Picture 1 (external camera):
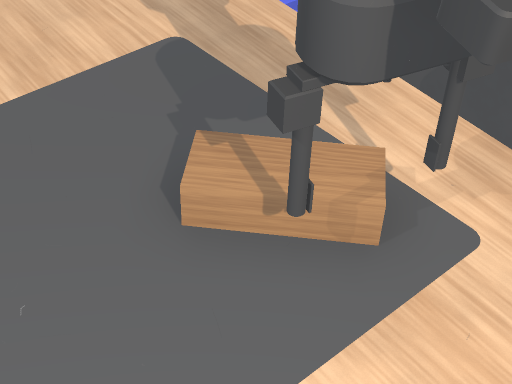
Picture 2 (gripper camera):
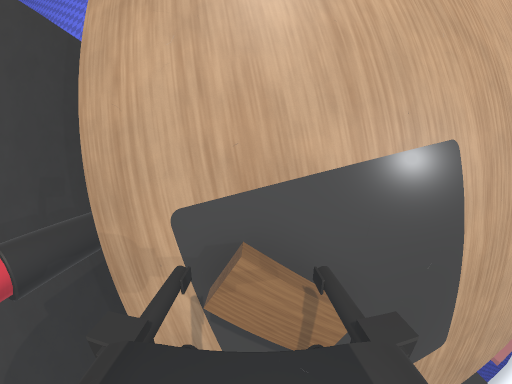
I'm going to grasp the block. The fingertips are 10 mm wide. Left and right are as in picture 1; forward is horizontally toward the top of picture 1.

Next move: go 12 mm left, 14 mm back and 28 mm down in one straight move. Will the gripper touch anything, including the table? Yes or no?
No
